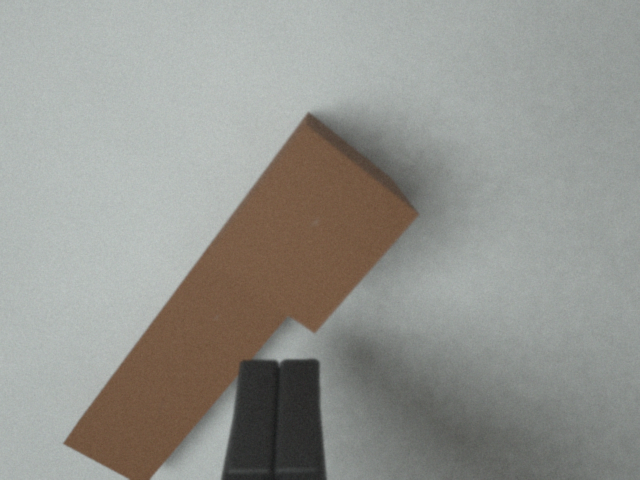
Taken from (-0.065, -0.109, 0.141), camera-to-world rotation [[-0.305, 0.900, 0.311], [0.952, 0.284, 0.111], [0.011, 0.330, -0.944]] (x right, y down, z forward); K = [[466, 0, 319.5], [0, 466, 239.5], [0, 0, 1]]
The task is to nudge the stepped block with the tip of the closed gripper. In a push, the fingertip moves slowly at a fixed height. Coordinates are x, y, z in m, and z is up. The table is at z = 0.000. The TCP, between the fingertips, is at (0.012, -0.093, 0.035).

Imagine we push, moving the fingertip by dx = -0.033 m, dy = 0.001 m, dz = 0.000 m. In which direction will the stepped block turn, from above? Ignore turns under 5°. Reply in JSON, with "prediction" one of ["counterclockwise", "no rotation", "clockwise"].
{"prediction": "counterclockwise"}

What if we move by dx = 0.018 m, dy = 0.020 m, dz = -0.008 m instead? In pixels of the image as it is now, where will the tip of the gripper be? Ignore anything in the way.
(328, 432)

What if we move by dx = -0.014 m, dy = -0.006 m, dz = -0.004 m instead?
(275, 324)

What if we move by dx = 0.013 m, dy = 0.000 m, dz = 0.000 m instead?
(269, 421)

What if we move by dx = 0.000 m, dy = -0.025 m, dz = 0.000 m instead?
(191, 359)

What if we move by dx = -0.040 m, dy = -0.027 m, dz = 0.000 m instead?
(222, 217)
